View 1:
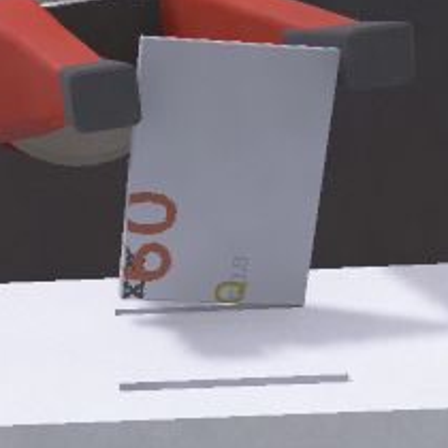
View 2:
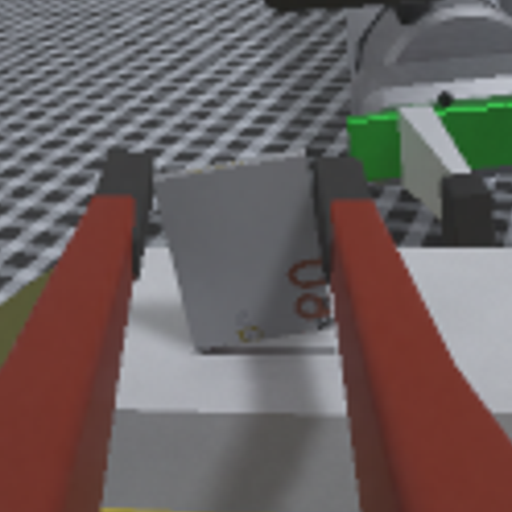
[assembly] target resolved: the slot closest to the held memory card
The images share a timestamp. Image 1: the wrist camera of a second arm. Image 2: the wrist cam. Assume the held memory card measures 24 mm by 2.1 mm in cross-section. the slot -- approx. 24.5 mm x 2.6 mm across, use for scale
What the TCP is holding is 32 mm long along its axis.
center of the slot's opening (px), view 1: (209, 308)
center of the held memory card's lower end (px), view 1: (211, 300)
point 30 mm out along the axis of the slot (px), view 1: (206, 71)
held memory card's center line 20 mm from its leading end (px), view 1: (229, 144)
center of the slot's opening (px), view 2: (264, 350)
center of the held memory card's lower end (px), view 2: (264, 337)
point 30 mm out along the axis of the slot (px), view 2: (253, 187)
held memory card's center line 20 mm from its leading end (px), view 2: (242, 232)
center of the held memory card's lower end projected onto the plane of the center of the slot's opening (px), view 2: (265, 344)
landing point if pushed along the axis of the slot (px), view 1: (211, 312)
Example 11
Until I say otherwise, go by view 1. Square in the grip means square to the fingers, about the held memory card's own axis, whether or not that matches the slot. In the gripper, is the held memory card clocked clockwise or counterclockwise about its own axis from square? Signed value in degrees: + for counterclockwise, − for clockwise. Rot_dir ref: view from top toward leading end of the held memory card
0
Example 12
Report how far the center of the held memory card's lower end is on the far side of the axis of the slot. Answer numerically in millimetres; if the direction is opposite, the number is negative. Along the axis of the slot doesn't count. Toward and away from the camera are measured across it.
-1.9
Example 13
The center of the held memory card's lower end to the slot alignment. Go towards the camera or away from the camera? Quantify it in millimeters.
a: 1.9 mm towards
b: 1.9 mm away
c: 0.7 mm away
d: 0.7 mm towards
b
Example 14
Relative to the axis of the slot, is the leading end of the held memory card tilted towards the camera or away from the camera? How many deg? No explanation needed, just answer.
1° towards
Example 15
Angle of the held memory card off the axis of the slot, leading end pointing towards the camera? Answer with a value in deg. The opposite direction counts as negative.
1
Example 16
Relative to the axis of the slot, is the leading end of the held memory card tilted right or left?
left
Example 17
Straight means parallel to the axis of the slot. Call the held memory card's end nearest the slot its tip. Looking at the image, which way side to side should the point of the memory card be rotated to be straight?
Right
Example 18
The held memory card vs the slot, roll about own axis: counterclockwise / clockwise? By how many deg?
7° counterclockwise
